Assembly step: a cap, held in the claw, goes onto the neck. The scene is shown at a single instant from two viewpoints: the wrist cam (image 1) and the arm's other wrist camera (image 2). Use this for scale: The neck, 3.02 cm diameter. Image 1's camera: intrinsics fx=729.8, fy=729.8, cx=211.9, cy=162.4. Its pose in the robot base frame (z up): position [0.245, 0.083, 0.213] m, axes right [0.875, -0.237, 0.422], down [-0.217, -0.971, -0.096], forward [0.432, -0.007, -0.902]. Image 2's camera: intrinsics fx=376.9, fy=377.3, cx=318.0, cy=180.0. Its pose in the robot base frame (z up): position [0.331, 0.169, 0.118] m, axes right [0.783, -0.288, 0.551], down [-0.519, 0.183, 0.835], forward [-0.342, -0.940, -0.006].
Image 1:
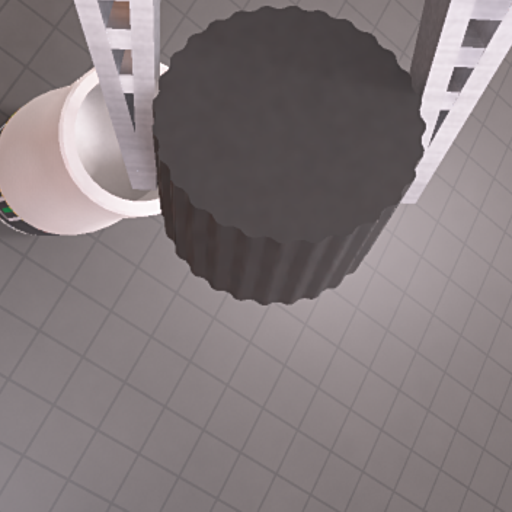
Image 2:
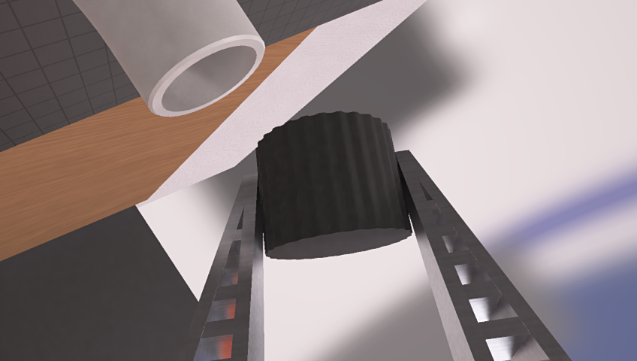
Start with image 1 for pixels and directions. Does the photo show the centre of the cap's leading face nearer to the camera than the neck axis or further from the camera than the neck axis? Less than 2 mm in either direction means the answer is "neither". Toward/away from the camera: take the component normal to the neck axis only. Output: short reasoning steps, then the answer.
Image 1: leading end at [269, 198], neck at [139, 135]
Image 2: leading end at [323, 145], neck at [211, 80]
Let g be the gap along the axis, d the offset away from image 1's camera, and s the offset downward in image 1
s ≈ 15.6 mm
In image 1 it looks 15.6 mm out along the axis: 0.36 g + 0.92 d - 0.15 s = 15.6
In image 2 it looks 27.9 mm out along the axis: 0.93 g - 0.15 d + 0.33 s = 27.9
Solving: g = 26.0 mm, d = 9.3 mm
Answer: Further
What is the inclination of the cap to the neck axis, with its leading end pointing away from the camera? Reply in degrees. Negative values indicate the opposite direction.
18
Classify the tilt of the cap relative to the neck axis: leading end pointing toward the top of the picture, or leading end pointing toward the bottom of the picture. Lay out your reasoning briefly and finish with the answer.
Leading end at [269, 198]
20 mm back along its center line: [283, 138]
If it were straight, that would be at [341, 190]
The difference has a component of 63.6 px toward the top of the picture
At about 7.34 px/mm, that's 63.6 / 7.34 = 8.7 mm
Its back end leans asin(8.7 / 20) = 26° that way, so its leading end points toward the bottom of the picture
Answer: Down
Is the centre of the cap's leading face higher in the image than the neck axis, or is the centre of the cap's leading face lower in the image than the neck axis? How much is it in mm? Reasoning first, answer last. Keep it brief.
Leading end at [269, 198], neck at [139, 135]
Gap along the axis ≈ 26.0 mm
Pushed straight on, it lands at [203, 205]
Its miss has a component of 82.3 px toward the bottom of the picture
Scale that way ≈ 5.26 px/mm
Offset = 82.3 / 5.26 = 15.6 mm
Answer: Lower, 15.6 mm
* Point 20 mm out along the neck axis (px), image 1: [180, 119]
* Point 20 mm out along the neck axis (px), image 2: [258, 152]
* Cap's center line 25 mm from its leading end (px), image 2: [337, 239]
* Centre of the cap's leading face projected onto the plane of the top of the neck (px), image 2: [268, 63]
